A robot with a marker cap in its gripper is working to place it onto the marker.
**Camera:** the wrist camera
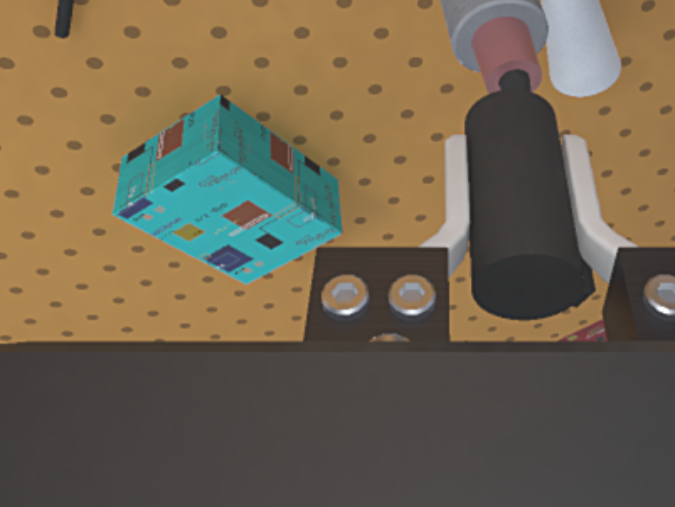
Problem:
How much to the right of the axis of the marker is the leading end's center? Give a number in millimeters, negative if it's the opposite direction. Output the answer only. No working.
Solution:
-2.8
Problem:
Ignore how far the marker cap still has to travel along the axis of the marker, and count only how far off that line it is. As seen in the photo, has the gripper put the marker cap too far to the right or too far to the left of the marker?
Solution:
It has put it too far to the left.
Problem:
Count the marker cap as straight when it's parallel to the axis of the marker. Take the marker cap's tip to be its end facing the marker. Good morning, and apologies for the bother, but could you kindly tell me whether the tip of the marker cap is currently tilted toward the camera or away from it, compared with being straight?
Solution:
Away
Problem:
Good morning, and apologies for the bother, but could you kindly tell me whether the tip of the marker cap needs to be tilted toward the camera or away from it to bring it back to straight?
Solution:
Toward
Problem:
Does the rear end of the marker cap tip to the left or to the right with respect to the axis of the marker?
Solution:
Left
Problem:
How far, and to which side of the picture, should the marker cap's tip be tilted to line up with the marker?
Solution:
7° to the left
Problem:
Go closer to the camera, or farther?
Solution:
Farther.
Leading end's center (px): [510, 122]
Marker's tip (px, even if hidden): [523, 110]
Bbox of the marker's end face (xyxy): [513, 103, 533, 117]
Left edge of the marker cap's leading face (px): [466, 131]
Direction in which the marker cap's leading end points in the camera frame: [0.00, -0.66, 0.75]
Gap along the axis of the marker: 3.0 mm
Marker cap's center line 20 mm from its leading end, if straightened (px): [539, 219]
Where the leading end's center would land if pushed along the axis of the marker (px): [506, 109]
